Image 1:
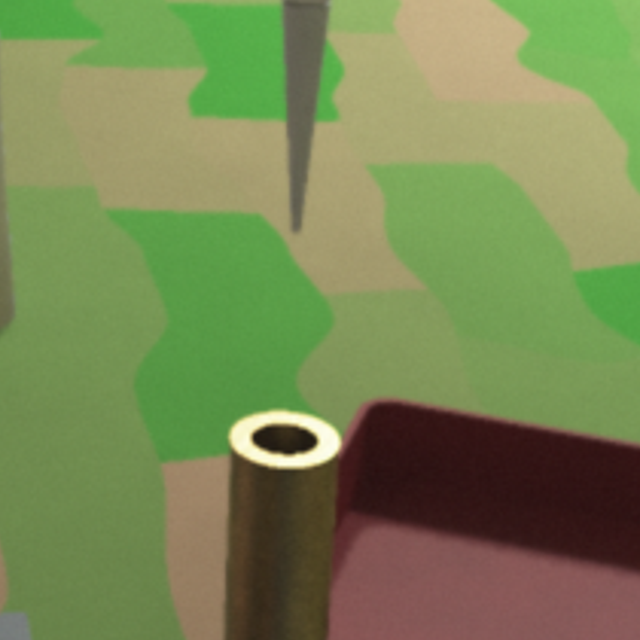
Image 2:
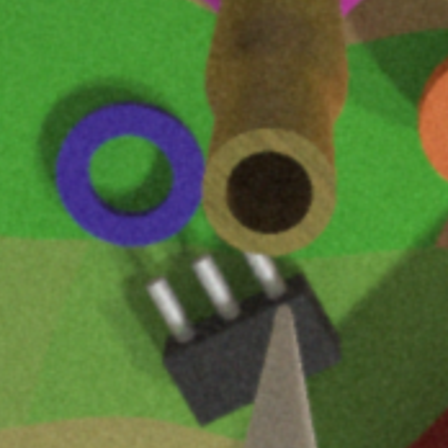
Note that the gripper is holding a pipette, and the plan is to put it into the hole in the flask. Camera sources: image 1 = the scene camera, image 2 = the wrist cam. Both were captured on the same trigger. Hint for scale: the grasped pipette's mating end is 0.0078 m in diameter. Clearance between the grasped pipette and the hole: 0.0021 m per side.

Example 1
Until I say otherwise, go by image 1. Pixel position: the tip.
(295, 231)
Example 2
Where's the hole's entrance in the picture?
(284, 439)
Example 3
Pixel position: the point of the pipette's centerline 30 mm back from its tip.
(303, 58)
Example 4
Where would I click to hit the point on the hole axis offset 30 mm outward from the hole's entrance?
(292, 277)
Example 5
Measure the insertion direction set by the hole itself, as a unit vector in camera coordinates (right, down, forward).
[-0.01, 0.95, 0.32]
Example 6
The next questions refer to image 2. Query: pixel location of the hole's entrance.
(269, 193)
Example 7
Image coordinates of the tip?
(284, 311)
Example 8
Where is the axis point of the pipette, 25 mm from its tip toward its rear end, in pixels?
(281, 412)
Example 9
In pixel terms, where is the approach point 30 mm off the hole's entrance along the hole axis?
(263, 276)
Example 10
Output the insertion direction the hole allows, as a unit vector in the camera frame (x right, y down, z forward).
[0.00, -0.31, 0.95]
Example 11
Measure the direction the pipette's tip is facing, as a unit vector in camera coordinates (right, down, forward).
[0.00, -0.31, 0.95]
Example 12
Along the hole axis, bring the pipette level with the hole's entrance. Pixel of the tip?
(287, 203)
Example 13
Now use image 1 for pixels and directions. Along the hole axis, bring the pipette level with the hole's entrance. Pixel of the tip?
(286, 430)
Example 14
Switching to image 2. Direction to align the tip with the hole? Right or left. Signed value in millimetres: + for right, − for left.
-2.6
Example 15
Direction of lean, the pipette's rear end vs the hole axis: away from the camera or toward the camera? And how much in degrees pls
0 deg
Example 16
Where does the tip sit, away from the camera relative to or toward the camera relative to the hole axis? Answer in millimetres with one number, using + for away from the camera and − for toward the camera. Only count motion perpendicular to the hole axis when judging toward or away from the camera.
1.4
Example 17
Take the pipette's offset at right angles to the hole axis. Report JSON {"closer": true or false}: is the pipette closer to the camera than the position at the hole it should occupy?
{"closer": false}
